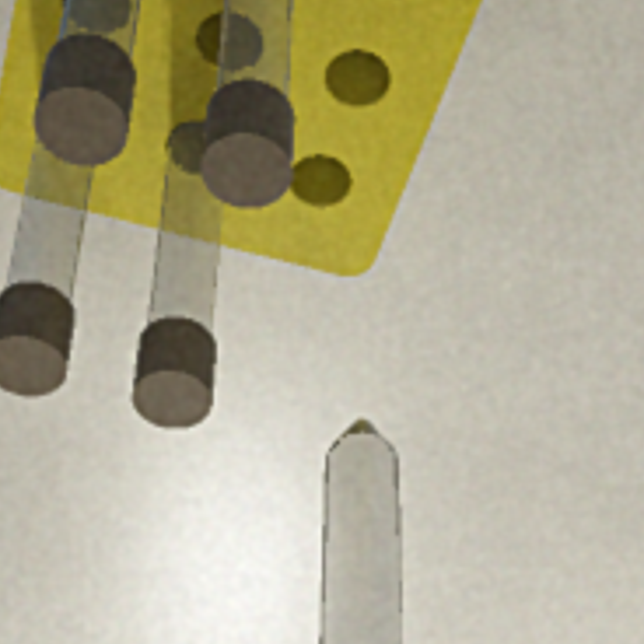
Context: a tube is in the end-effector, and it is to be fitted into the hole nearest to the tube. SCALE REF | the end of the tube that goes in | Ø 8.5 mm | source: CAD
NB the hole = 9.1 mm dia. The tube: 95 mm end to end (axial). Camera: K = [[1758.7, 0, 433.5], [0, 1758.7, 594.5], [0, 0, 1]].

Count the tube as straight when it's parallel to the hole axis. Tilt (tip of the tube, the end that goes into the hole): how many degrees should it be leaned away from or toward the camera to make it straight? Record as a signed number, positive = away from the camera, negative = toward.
-10°
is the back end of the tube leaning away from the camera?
no
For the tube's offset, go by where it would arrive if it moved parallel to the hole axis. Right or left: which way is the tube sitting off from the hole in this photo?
right
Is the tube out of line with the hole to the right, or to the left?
right
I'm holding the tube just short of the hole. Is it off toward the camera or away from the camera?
It's off away from the camera.
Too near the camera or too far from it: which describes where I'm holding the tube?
Too far from it.
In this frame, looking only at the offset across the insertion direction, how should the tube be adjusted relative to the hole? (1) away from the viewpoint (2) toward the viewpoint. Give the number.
2
